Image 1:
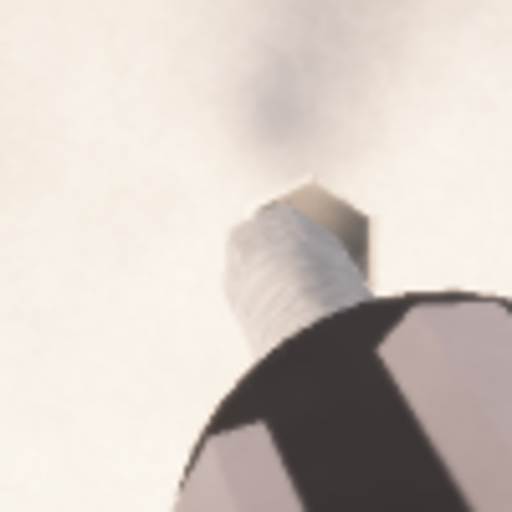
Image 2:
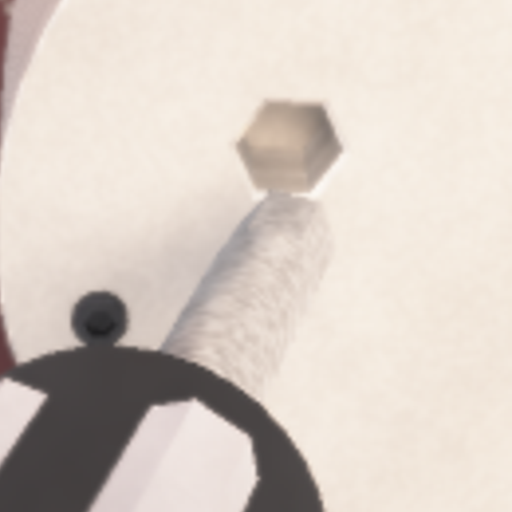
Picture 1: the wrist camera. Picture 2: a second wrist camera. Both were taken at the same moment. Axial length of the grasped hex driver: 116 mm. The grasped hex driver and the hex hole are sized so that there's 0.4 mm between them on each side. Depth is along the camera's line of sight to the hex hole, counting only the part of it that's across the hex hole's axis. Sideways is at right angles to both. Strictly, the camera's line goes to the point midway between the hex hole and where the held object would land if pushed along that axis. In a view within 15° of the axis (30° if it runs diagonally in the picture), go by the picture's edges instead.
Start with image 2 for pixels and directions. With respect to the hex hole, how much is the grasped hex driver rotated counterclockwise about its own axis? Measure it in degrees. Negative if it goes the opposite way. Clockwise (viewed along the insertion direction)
-4
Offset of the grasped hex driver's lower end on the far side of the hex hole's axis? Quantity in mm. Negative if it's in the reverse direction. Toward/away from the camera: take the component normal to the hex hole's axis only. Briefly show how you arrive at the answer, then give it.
Image 2: tip at (287, 235), hex hole at (289, 151)
Image 1: tip at (279, 262), hex hole at (310, 247)
Let g be the gap along the axis, d the offset away from image 2's camera, and s the offset to the right in image 2
s ≈ -1.1 mm
In image 2 it looks 6.0 mm out along the axis: 0.41 g + 0.91 d + 0.01 s = 6.0
In image 1 it looks 1.6 mm out along the axis: 0.3 g - 0.32 d + 0.9 s = 1.6
Solving: g = 10.6 mm, d = 1.8 mm
=> 1.8
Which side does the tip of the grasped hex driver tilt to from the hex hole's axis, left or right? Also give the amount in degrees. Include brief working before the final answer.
Tip at (287, 235)
30 mm back along its center line: (205, 385)
If it were straight, that would be at (319, 438)
The difference has a component of 103.0 px left
At about 15.91 px/mm, that's 103.0 / 15.91 = 6.5 mm
Its back end leans asin(6.5 / 30) = 13° that way, so its tip points right
=> 13° right
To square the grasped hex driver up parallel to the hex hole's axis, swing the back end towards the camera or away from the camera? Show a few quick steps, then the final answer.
Tip at (287, 235)
30 mm back along its center line: (205, 385)
If it were straight, that would be at (319, 438)
The difference has a component of 65.1 px towards the camera
At about 13.56 px/mm, that's 65.1 / 13.56 = 4.8 mm
Its back end leans asin(4.8 / 30) = 9° that way, so its tip points away from the camera
=> Away
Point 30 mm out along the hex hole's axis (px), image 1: (236, 393)
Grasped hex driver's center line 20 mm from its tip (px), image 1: (326, 349)
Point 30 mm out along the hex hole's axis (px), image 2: (320, 333)
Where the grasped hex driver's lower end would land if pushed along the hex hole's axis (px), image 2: (278, 174)
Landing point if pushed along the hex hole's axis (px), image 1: (303, 216)
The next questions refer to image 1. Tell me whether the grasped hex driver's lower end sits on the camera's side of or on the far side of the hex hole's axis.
Camera's side
